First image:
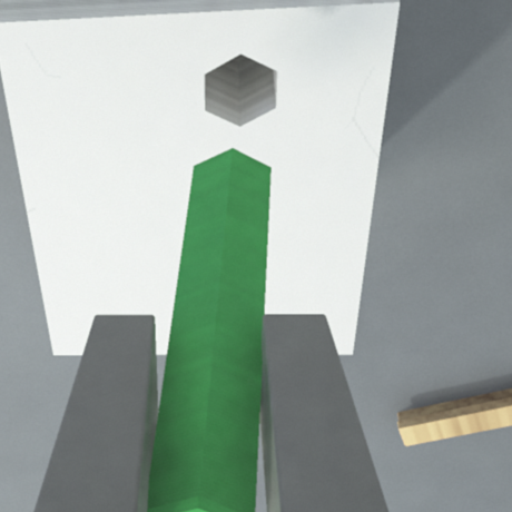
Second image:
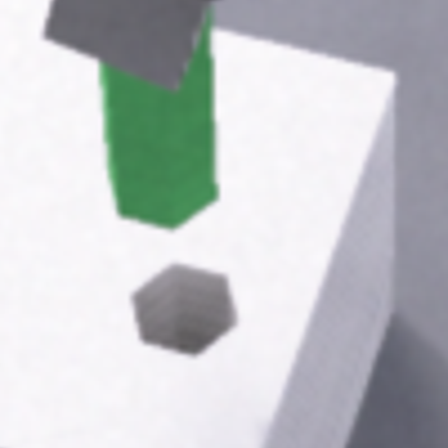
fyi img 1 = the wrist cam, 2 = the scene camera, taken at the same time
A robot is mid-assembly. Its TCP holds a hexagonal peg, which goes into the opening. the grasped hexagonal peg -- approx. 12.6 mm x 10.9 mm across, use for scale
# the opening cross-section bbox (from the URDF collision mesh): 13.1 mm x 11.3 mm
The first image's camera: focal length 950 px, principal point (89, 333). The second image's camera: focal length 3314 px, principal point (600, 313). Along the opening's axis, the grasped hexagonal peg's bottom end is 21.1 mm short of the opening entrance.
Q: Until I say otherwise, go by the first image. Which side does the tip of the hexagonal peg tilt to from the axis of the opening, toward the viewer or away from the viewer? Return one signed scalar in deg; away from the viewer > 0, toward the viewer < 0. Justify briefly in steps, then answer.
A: If it were straight, the hexagonal peg would be seen about 36° from end-on
It's seen about 36° from end-on
Its back end leans 36 - 36 = 0°
Answer: 0

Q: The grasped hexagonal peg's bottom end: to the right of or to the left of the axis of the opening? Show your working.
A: Tip at (232, 181), opening at (240, 91)
Gap along the axis ≈ 21.1 mm
Pushed straight in, it lands at (230, 102)
Its miss has a component of 10.0 px to the left
Scale that way ≈ 6.38 px/mm
Offset = 10.0 / 6.38 = 1.6 mm
Answer: Left

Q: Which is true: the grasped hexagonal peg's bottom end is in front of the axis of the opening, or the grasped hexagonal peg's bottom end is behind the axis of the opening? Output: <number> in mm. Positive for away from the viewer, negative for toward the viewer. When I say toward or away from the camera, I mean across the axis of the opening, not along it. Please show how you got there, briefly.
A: The first image: tip at (232, 181), opening at (240, 91)
The second image: tip at (162, 190), opening at (184, 308)
Let g be the gap along the axis, d the offset away from the first image's camera, and s the offset to the right in the first image
s ≈ -1.6 mm
In the first image it looks 12.5 mm out along the axis: 0.52 g + 0.86 d + 0.01 s = 12.5
In the second image it looks -1.2 mm across the axis (right is positive): -0.93 d - 0.36 s = -1.2
Solving: g = 20.9 mm, d = 1.9 mm
Answer: 1.9

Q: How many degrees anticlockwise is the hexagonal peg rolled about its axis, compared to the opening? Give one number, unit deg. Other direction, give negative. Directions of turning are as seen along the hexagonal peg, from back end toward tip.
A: -1
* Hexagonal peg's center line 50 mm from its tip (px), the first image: (206, 459)
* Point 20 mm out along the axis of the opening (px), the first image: (242, 165)
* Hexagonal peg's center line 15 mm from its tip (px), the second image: (157, 102)
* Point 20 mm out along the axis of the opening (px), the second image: (176, 211)
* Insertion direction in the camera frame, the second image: [-0.06, 0.52, 0.85]
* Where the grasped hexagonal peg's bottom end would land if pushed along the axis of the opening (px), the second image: (172, 293)
